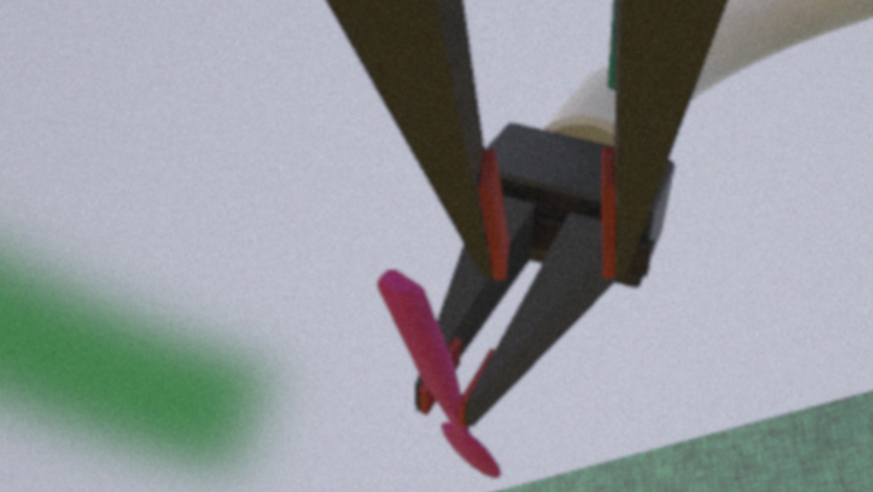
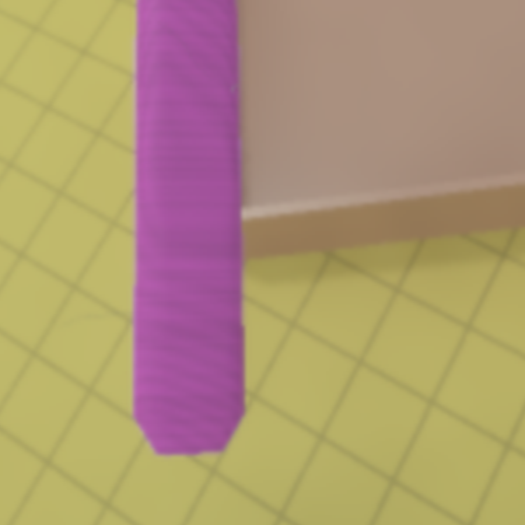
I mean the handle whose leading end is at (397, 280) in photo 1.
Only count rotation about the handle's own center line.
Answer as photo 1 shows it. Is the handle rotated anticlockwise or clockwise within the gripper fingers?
Clockwise
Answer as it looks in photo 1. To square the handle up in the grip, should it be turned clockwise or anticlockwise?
Anticlockwise
